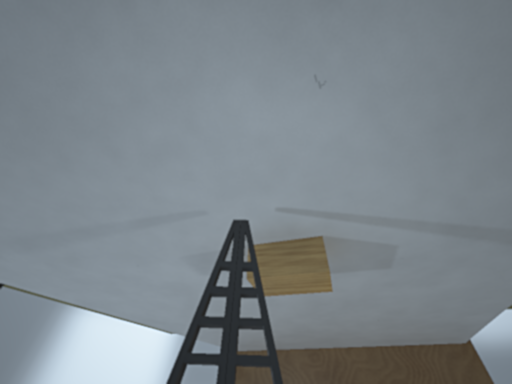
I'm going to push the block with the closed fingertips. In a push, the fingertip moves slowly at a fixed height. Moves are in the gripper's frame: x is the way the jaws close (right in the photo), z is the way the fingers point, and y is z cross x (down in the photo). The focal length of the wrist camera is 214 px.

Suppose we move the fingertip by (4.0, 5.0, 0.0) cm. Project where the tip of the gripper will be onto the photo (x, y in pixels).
(294, 260)

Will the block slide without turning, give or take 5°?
No

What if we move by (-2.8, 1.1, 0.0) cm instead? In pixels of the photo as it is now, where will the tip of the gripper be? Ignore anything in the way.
(199, 229)
